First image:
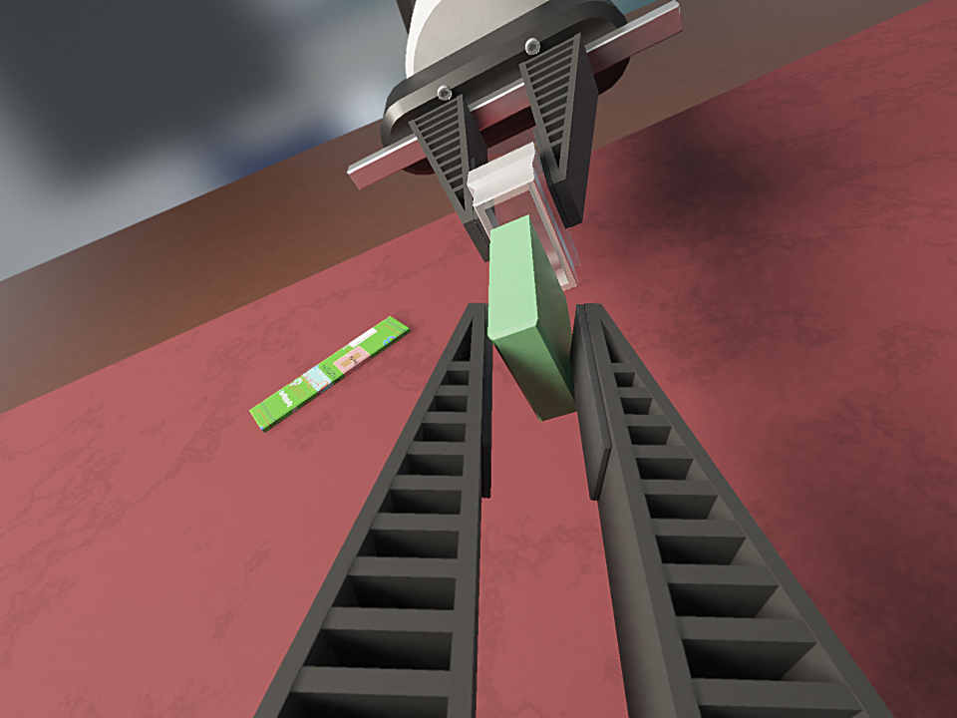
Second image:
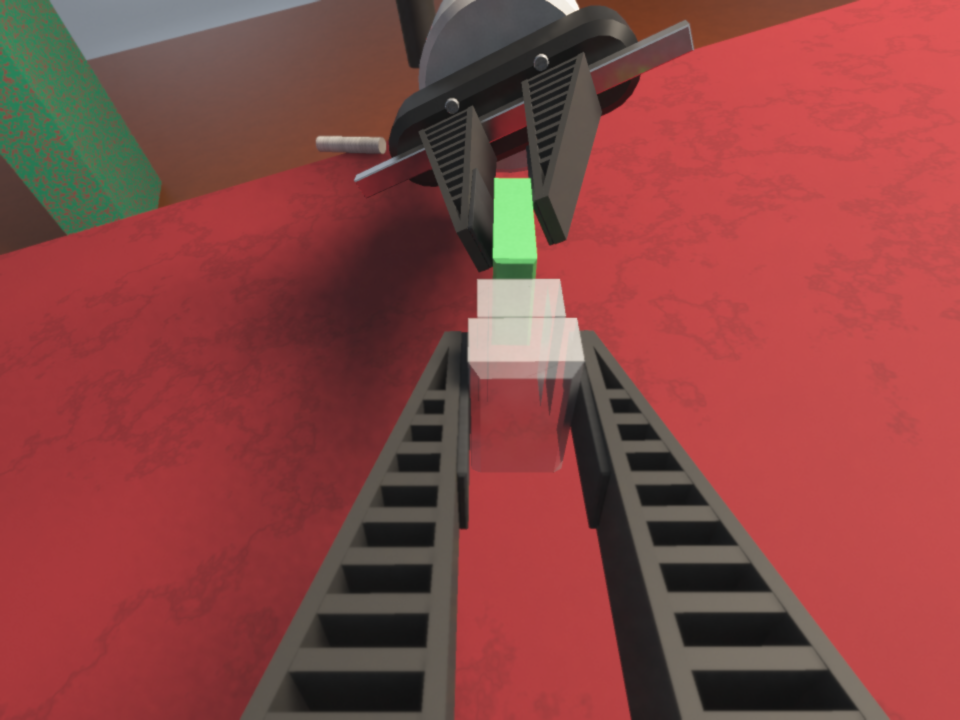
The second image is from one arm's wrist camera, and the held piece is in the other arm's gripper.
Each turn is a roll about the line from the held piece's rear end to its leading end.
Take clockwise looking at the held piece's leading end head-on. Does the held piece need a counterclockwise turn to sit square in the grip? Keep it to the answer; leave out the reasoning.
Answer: Yes
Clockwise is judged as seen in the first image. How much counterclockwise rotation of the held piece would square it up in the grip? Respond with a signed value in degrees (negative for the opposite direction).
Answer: -25
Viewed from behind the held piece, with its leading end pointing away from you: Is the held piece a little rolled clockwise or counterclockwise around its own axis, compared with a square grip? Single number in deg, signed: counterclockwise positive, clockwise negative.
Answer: +25
